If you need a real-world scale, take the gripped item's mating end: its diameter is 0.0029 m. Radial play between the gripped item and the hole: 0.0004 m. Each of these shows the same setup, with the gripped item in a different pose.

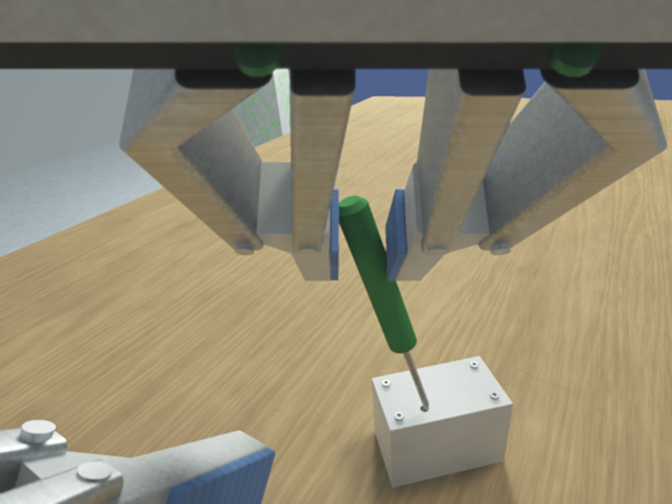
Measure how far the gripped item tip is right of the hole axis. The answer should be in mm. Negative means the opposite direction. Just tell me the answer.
2
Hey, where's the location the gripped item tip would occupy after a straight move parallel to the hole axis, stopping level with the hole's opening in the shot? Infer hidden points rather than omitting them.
x=428, y=415

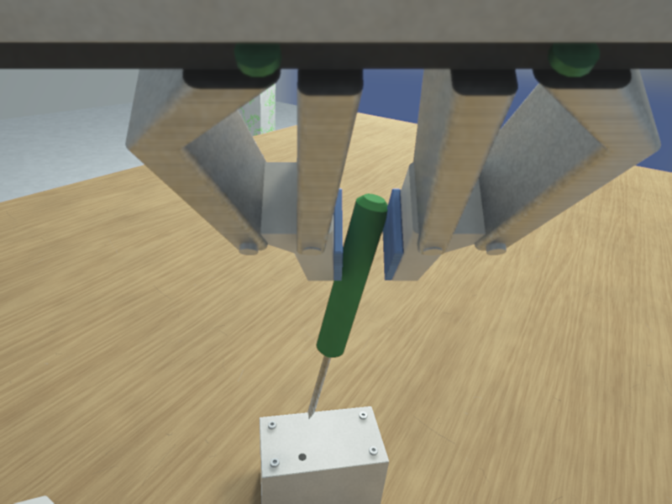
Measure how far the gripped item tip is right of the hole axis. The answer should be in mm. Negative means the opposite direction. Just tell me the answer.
2
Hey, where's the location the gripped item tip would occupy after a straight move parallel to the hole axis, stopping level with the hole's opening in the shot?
x=307, y=447

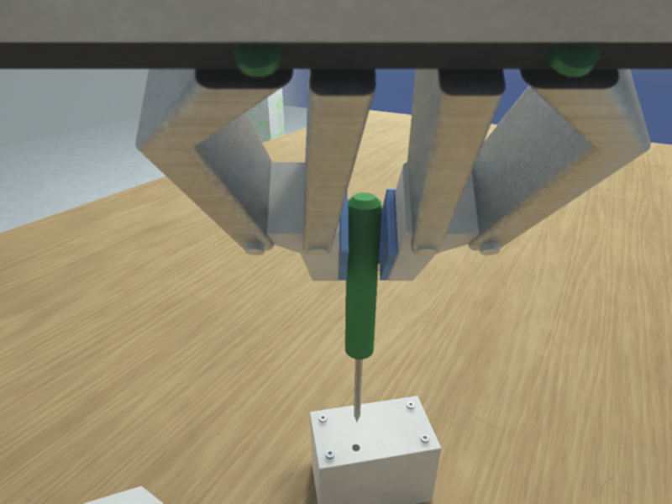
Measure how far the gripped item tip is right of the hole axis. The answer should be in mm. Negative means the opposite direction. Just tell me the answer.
0
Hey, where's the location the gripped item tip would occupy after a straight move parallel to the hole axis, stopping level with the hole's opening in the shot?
x=355, y=447

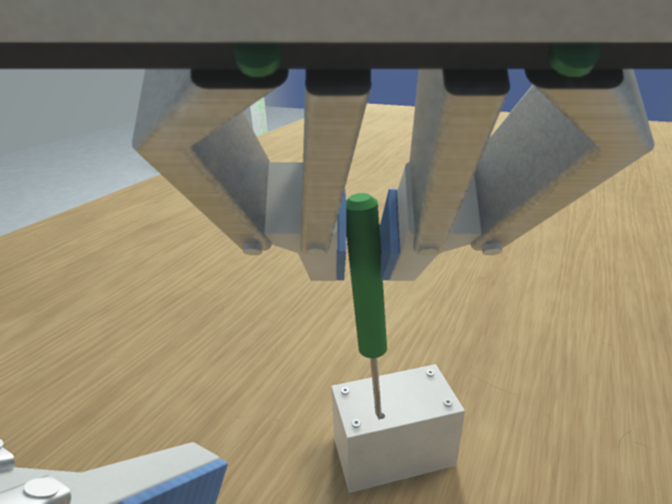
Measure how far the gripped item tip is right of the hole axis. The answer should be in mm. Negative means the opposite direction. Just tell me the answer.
-1
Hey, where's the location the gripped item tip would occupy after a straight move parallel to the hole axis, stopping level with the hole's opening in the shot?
x=378, y=429

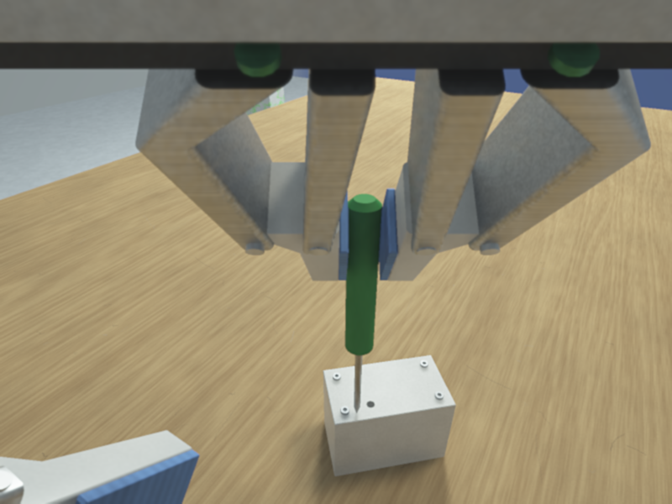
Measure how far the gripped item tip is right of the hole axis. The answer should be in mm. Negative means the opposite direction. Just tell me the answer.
-6
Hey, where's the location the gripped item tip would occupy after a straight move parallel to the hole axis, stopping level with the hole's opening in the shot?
x=356, y=413

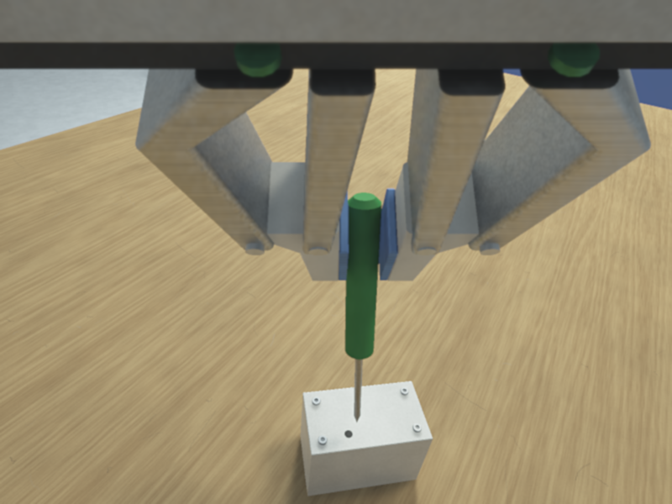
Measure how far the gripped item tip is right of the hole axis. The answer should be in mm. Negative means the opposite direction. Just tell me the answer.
2
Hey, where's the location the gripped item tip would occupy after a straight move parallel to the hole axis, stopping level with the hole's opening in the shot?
x=354, y=436

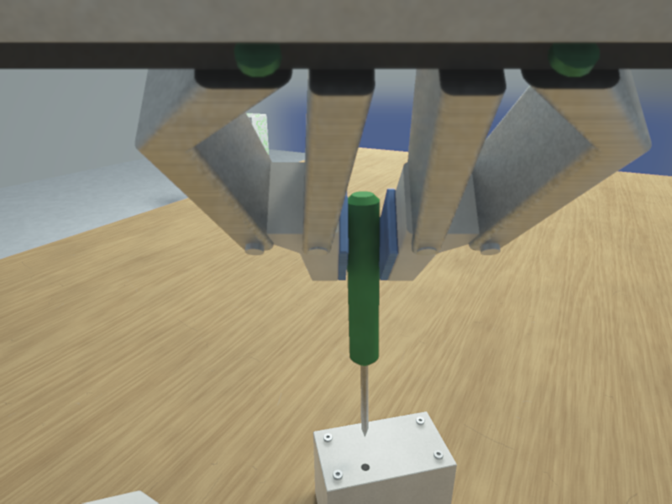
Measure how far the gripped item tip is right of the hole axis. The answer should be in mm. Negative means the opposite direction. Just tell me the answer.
-1
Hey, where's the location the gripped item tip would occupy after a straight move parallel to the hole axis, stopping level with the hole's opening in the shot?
x=364, y=457

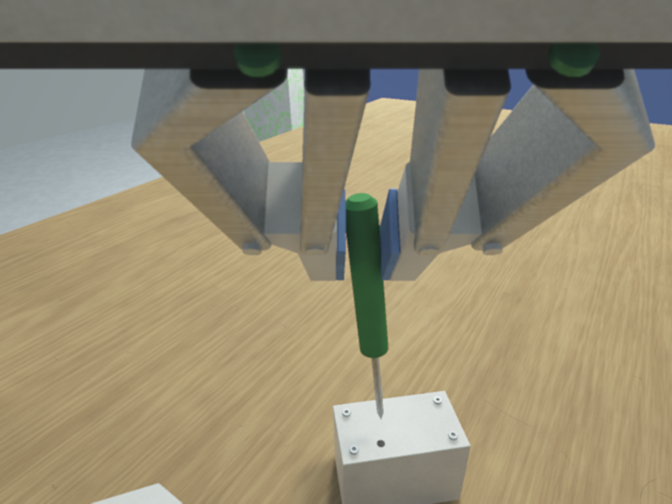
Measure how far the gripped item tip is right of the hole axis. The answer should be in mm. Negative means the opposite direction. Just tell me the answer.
0
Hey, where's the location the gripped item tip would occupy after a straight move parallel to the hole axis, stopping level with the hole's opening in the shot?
x=380, y=434
